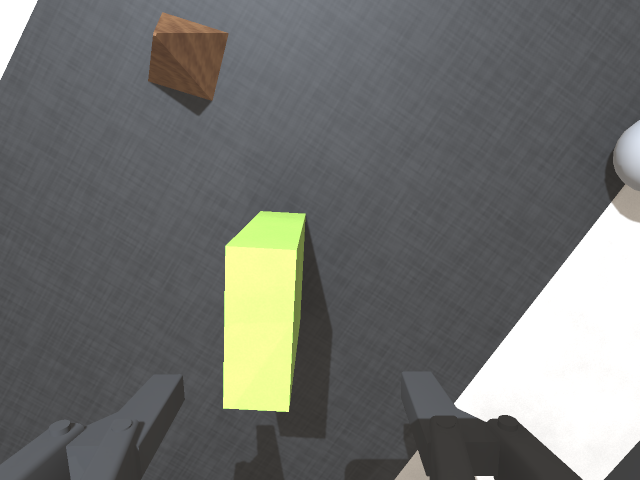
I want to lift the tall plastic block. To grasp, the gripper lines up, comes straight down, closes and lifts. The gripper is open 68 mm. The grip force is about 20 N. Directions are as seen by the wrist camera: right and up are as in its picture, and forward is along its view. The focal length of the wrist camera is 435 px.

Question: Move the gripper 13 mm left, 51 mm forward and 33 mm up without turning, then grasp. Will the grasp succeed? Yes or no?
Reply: Yes

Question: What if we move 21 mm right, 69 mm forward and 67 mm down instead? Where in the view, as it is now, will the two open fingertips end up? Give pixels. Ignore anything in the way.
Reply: [274, 478] and [418, 477]

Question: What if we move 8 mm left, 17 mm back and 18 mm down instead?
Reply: [137, 474] and [384, 471]
